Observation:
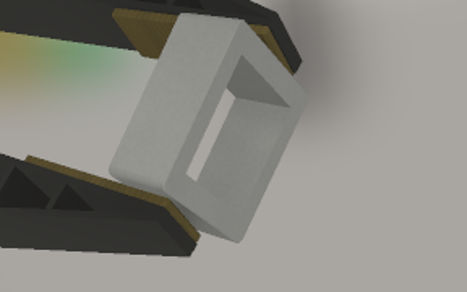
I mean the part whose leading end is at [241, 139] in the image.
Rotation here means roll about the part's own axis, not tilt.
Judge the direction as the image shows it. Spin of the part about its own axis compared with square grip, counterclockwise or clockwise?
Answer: Counterclockwise
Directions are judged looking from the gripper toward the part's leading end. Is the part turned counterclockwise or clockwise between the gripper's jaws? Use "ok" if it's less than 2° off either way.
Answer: Clockwise
